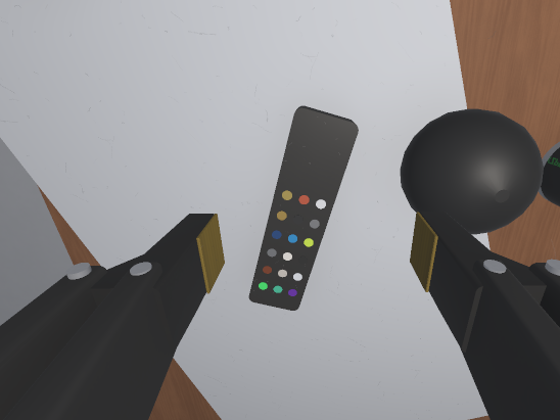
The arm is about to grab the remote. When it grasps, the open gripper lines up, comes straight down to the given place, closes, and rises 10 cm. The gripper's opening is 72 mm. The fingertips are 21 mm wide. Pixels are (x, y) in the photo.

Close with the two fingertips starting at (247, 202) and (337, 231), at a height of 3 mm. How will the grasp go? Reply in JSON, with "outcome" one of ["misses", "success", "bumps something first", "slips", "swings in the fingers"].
{"outcome": "success"}
